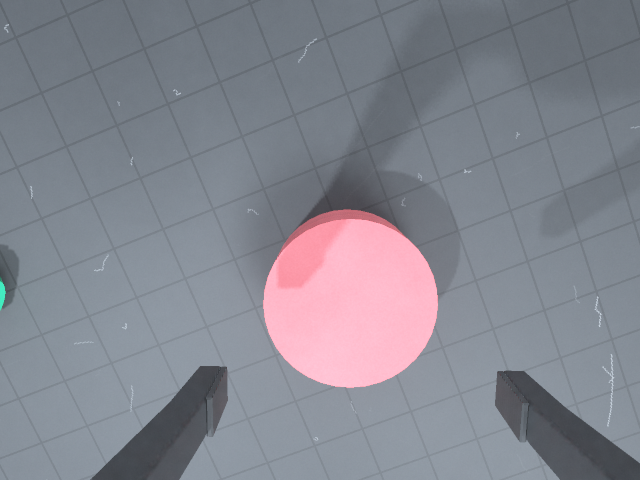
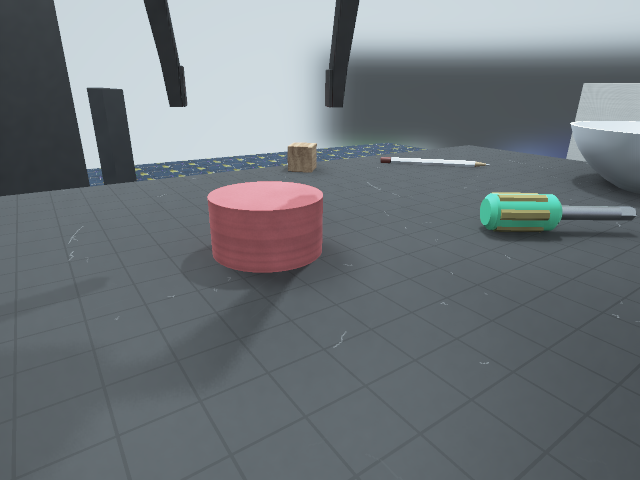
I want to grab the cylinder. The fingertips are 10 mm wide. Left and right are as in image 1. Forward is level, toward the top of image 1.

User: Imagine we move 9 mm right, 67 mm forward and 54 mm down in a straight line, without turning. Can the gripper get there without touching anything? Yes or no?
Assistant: Yes
